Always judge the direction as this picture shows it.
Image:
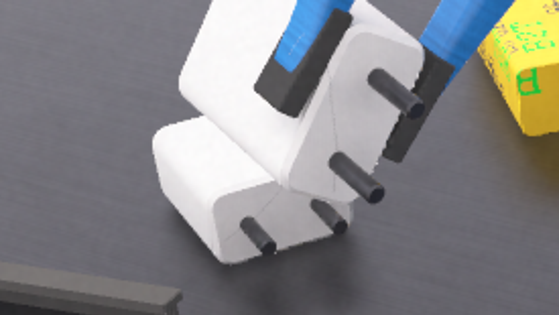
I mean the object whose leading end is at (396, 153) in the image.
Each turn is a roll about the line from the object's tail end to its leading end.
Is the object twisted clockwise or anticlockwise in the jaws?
anticlockwise
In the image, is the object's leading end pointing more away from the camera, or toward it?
toward
